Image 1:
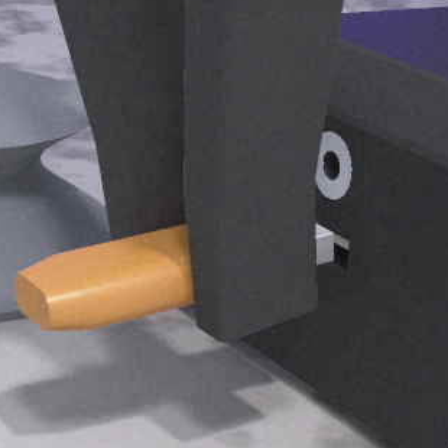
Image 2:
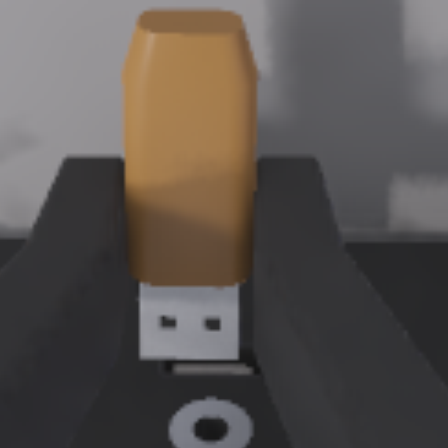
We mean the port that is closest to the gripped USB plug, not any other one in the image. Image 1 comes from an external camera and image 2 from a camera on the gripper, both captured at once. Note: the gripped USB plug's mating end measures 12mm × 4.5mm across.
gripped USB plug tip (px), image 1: (311, 233)
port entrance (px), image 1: (324, 241)
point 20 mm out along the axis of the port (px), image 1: (208, 258)
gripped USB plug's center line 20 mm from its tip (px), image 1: (190, 263)
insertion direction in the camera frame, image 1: [0.86, -0.10, 0.51]
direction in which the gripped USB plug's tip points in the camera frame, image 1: [0.87, -0.19, 0.46]
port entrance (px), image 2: (213, 360)
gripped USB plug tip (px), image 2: (190, 348)
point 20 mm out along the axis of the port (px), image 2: (211, 238)
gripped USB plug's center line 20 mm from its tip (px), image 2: (190, 212)
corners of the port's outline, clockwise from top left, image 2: (165, 346), (262, 347), (262, 374), (163, 373)
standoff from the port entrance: 4.5 mm
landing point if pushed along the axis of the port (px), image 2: (190, 375)
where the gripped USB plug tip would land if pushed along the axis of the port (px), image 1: (336, 230)
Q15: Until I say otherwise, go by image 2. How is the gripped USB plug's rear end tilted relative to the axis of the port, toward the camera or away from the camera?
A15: away
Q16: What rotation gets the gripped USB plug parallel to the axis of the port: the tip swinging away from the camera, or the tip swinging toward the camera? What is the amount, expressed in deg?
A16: away, 6 deg
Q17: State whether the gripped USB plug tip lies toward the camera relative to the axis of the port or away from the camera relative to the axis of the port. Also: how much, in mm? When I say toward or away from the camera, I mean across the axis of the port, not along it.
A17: toward, 2.5 mm
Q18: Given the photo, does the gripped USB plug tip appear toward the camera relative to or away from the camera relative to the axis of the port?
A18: toward
